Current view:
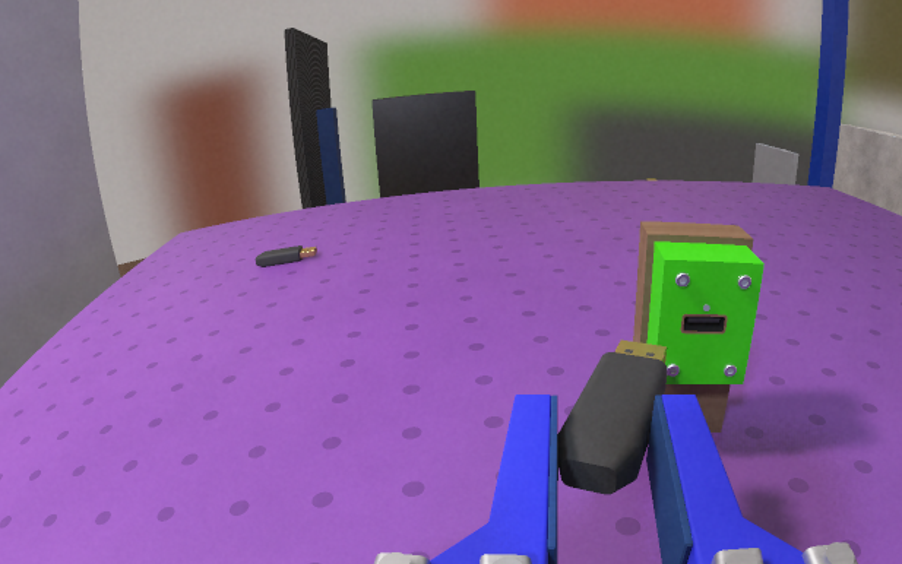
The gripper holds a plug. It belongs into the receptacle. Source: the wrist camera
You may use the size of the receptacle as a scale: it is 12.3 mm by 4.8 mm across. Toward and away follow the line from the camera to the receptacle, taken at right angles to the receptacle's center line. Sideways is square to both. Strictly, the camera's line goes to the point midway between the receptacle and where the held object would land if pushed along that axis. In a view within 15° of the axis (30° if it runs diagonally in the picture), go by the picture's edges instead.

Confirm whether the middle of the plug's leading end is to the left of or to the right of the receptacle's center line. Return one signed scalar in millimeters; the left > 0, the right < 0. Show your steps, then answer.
Tip at (643, 350), receptacle at (704, 324)
Gap along the axis ≈ 19.6 mm
Pushed straight in, it lands at (634, 318)
Its miss has a component of 62.6 px to the left
Scale that way ≈ 3.45 px/mm
Offset = 62.6 / 3.45 = 18.1 mm
=> 18.1

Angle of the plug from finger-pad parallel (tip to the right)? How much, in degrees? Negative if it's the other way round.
18

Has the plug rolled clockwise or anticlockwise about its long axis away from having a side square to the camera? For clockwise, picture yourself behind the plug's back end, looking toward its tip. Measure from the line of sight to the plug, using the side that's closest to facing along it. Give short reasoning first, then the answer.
Across its tip, its midline runs from (620, 347) to (666, 354)
Square to the camera, that would run from (621, 341) to (665, 360)
So it's rolled about 16° anticlockwise
=> Anticlockwise

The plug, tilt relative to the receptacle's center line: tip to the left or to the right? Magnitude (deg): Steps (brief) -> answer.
Tip at (643, 350)
50 mm back along its center line: (588, 476)
If it were straight, that would be at (678, 485)
The difference has a component of 78.8 px to the left
At about 5.61 px/mm, that's 78.8 / 5.61 = 14.0 mm
Its back end leans asin(14.0 / 50) = 16° that way, so its tip points to the right
=> Right, 16°

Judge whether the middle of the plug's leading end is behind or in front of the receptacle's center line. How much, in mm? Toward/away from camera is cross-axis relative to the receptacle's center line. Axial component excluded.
In front, 10.4 mm

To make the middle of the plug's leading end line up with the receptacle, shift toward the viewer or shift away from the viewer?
Away

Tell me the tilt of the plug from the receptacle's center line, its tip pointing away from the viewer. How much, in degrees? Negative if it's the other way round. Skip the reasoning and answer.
9

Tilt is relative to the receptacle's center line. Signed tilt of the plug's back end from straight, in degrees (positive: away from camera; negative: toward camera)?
-9°
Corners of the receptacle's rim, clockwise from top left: (684, 316), (725, 316), (723, 331), (682, 331)
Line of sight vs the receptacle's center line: 29°
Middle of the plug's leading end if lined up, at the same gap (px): (721, 356)
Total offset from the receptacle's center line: 20.9 mm
